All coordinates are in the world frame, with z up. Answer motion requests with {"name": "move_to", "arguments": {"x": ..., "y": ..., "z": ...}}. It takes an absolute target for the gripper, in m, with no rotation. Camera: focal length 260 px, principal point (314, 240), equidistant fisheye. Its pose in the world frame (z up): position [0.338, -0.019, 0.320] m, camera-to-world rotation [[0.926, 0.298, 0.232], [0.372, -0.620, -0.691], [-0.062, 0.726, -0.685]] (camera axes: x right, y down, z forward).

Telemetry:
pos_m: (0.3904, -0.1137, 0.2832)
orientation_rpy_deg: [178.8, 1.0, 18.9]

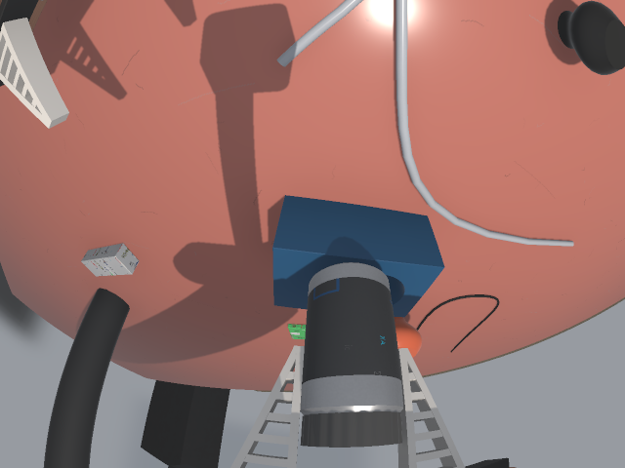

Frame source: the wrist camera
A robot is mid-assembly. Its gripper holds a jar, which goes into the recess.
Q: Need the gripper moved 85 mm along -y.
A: {"name": "move_to", "arguments": {"x": 0.3904, "y": -0.1987, "z": 0.2832}}

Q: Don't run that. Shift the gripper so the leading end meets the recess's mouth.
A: {"name": "move_to", "arguments": {"x": 0.4115, "y": -0.1268, "z": 0.2759}}
